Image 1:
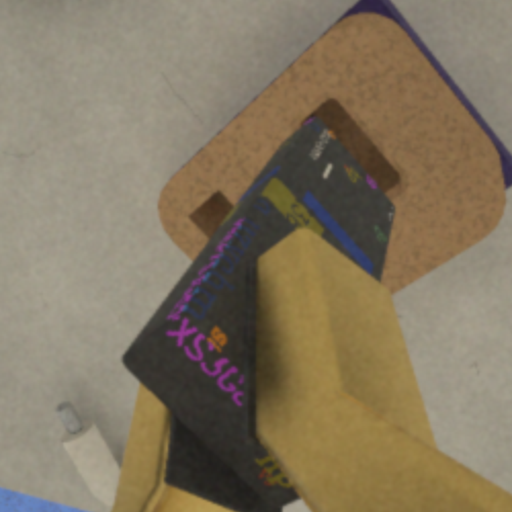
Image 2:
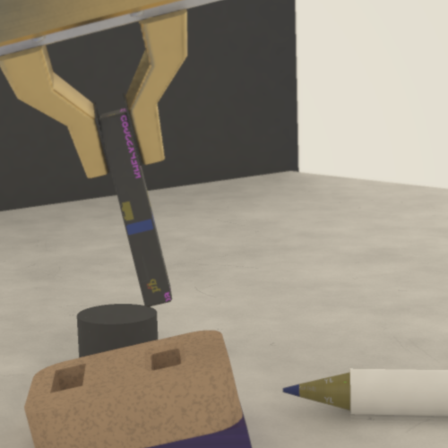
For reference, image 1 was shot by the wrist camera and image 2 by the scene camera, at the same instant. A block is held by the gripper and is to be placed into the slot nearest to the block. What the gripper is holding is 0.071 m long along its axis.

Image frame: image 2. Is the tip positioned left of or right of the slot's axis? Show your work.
Tip at (158, 297), slot at (164, 355)
Gap along the axis ≈ 22.4 mm
Pushed straight in, it lands at (172, 352)
Its miss has a component of 7.9 px right
Scale that way ≈ 2.64 px/mm
Offset = 7.9 / 2.64 = 3.0 mm
So: Right
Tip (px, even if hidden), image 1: (338, 177)
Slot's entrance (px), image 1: (348, 155)
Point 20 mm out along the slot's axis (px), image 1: (334, 187)
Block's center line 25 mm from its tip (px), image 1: (314, 231)
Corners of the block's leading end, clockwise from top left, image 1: (283, 146), (316, 118), (393, 207), (358, 232)
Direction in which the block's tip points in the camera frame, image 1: [0.26, -0.49, 0.84]
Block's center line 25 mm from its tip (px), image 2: (142, 233)
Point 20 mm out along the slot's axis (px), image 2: (152, 305)
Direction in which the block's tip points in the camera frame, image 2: [0.24, 0.96, 0.14]
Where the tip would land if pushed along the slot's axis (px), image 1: (353, 142)
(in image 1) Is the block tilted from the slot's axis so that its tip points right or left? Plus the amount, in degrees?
0 deg
